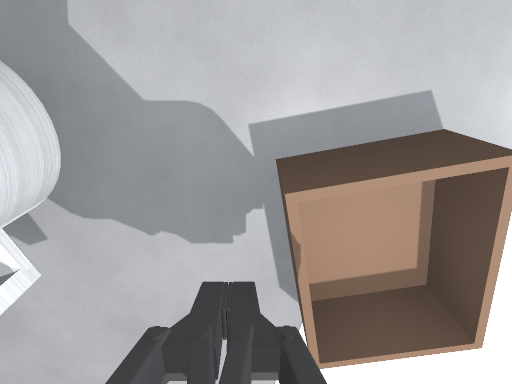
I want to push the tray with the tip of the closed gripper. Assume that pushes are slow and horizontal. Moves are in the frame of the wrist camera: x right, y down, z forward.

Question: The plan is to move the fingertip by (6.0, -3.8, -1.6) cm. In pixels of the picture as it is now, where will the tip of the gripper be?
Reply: (384, 211)

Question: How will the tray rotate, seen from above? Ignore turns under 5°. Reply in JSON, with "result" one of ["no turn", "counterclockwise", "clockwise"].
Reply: {"result": "clockwise"}

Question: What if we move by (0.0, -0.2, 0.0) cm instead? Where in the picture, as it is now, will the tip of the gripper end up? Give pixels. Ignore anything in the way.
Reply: (229, 291)

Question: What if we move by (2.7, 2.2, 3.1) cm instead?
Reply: (284, 314)

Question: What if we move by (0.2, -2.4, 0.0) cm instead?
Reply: (233, 241)
